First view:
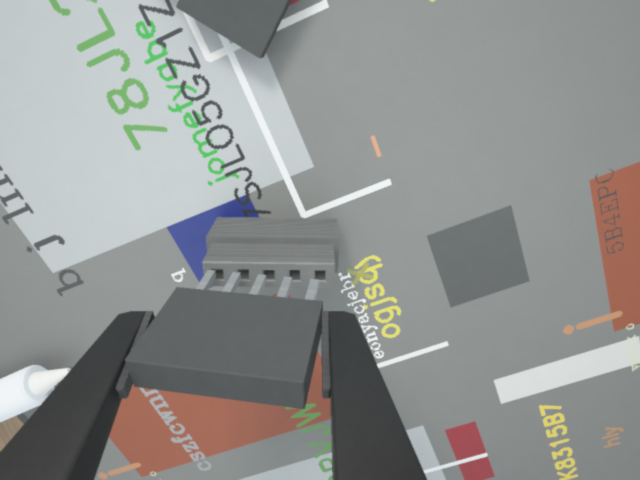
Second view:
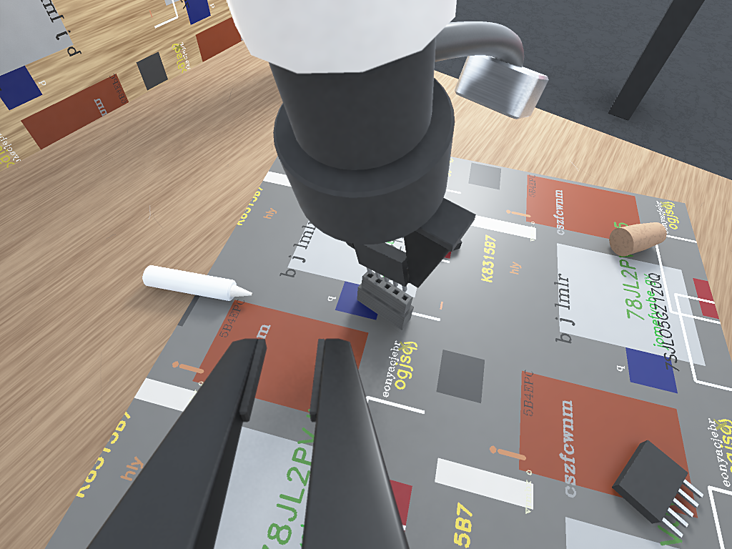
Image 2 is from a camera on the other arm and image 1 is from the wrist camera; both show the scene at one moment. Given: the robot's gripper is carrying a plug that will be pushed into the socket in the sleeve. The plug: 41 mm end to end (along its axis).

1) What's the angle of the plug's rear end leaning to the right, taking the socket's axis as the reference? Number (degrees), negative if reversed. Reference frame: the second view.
-12
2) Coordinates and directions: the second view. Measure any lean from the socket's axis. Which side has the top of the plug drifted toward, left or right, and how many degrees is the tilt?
Left, 12°
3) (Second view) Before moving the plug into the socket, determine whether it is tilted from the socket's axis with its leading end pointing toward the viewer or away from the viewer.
Away
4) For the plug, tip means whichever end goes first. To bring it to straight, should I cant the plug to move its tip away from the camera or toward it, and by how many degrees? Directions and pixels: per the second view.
Tip toward the camera, 2°
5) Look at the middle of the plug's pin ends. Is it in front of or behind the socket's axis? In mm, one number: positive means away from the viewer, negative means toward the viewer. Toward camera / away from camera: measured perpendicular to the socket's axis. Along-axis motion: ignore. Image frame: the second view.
1.9
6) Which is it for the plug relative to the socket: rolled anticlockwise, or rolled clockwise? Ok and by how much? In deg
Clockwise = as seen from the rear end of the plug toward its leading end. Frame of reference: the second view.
Anticlockwise, 1°
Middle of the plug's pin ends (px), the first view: [262, 277]
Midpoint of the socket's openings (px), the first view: [269, 275]
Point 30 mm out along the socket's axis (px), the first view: [257, 332]
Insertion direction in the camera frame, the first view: [0.00, -0.41, 0.91]
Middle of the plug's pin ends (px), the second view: [387, 281]
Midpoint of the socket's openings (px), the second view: [387, 286]
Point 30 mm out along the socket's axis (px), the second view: [391, 262]
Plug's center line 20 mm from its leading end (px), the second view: [383, 265]
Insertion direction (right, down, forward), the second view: [-0.05, 0.59, 0.81]
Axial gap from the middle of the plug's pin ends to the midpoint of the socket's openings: 4.0 mm
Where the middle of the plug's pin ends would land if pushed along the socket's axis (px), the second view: [386, 284]
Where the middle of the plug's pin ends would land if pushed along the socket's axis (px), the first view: [263, 271]
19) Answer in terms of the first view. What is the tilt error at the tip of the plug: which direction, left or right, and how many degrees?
Right, 7°
